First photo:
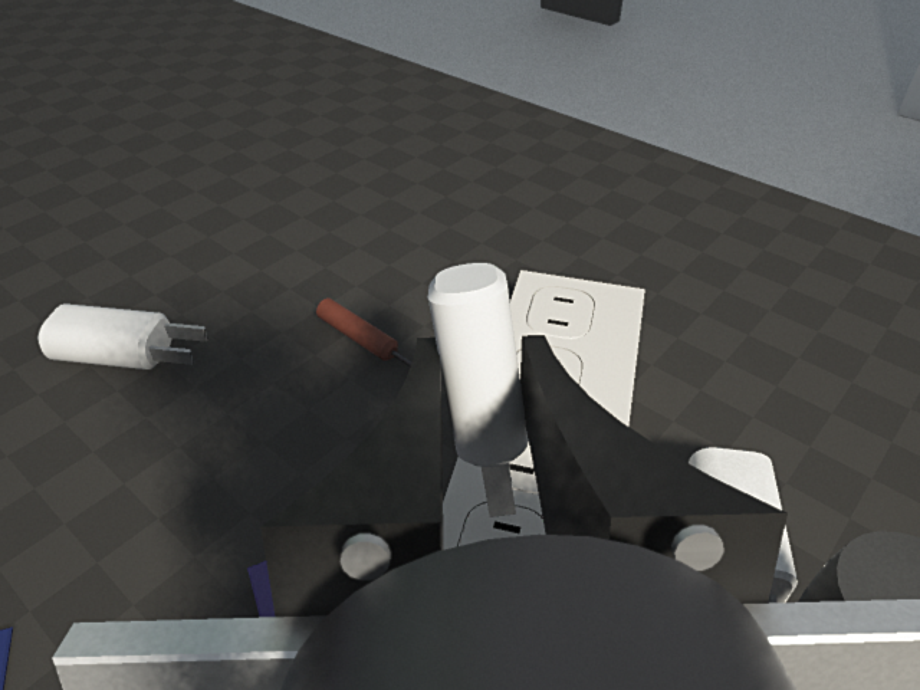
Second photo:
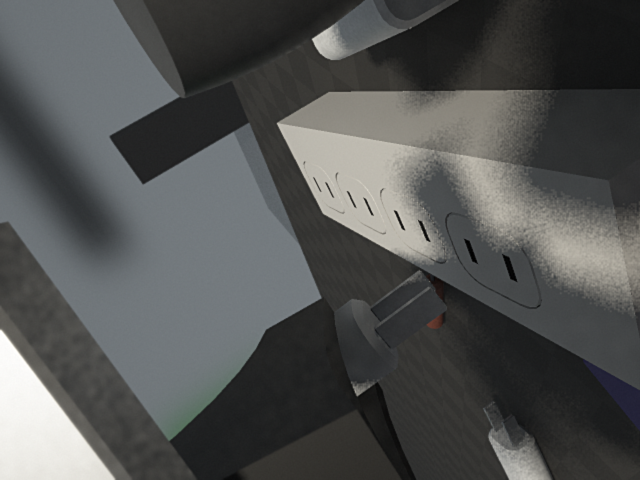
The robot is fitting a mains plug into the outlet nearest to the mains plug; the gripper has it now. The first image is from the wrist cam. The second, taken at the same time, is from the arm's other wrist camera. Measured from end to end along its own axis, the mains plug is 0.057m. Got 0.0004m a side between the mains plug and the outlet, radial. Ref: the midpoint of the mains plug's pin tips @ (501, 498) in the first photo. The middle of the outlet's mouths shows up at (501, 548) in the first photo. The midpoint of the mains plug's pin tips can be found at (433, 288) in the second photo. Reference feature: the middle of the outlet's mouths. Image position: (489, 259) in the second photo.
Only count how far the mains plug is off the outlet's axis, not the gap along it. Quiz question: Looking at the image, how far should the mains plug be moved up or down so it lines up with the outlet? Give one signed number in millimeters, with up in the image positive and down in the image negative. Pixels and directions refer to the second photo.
-2.1 mm
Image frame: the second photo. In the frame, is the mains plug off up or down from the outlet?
up
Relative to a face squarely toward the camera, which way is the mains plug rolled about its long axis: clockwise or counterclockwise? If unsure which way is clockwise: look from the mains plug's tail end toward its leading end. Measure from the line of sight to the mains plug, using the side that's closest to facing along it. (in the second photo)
Clockwise
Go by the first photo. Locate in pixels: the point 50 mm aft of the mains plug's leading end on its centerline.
(471, 309)
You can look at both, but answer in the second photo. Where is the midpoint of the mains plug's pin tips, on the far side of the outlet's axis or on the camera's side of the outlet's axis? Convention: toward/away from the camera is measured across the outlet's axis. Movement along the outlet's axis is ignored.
Far side
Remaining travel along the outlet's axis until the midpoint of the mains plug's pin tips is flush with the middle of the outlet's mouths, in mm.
12.7 mm
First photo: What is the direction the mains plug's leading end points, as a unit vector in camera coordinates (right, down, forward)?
[0.16, 0.90, 0.41]
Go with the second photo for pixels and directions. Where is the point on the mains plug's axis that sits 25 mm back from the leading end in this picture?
(349, 349)
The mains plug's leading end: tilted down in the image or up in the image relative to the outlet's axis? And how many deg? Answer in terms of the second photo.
Up, 1°
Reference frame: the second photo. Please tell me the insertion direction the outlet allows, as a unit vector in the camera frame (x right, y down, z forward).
[0.82, -0.54, 0.18]
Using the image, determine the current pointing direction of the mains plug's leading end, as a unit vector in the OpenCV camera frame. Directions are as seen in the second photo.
[0.77, -0.61, -0.18]
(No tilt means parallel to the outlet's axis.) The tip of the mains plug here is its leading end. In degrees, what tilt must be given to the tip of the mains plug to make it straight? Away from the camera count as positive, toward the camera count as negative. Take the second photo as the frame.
+21°
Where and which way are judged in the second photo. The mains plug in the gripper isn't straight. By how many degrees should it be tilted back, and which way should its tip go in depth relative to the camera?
21°, tip away from the camera
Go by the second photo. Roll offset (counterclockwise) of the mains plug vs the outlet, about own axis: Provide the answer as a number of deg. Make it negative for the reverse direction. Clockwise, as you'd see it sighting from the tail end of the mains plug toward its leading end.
17
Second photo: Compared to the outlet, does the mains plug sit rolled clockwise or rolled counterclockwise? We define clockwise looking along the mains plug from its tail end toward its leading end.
Counterclockwise
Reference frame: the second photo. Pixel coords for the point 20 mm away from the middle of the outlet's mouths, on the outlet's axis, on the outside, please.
(419, 309)
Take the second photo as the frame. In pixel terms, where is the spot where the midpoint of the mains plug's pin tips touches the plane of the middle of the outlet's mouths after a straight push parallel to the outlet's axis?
(474, 258)
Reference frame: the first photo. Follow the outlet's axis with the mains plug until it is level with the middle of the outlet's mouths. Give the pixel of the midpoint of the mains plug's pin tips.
(499, 527)
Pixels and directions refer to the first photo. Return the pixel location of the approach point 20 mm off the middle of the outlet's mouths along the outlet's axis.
(505, 502)
